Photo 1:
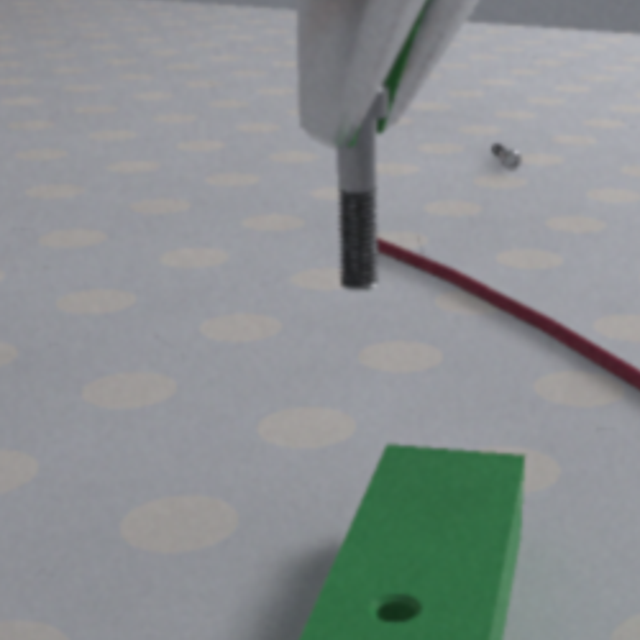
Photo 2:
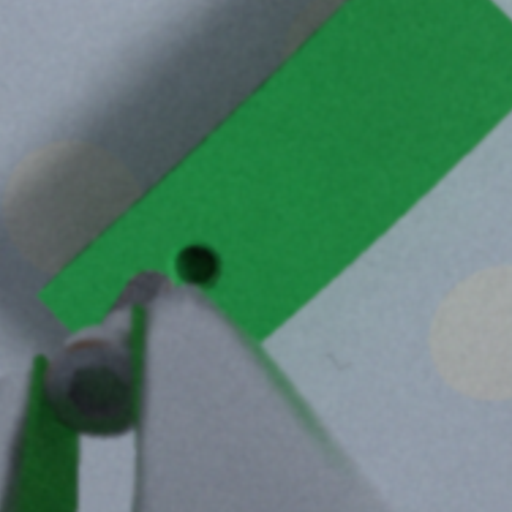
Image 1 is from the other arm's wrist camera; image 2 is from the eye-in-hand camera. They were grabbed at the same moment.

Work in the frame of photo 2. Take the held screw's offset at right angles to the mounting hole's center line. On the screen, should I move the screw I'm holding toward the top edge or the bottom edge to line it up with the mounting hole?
bottom
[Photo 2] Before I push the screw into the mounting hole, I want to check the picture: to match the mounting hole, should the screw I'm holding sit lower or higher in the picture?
lower
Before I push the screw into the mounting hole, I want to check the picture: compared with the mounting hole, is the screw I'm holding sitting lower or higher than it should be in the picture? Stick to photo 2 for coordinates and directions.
higher
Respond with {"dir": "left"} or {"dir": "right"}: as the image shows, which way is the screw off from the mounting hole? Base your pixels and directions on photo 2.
{"dir": "right"}
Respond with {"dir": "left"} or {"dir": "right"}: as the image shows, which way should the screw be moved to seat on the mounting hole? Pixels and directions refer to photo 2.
{"dir": "left"}
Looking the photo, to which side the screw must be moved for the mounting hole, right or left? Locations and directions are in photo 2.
Left
